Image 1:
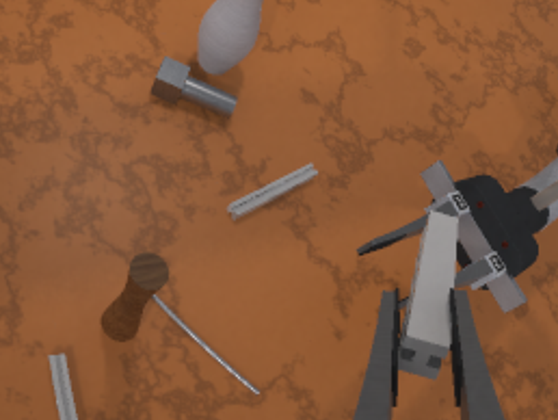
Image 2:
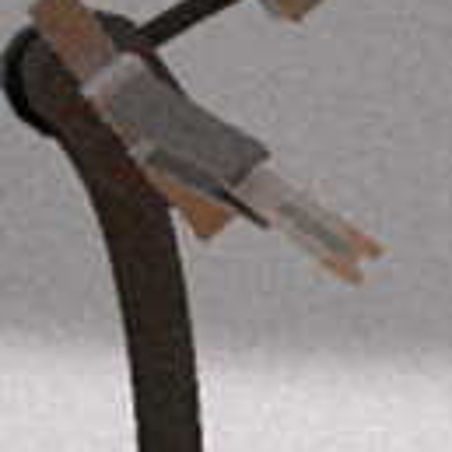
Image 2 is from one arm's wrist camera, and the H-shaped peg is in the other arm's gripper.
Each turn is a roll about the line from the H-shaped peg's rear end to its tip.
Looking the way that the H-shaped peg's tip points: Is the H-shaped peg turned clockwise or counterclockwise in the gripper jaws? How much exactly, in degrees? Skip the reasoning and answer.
18° clockwise

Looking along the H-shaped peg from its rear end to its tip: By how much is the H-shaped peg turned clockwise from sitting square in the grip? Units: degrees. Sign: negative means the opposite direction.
18

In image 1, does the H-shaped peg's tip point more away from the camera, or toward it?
Away
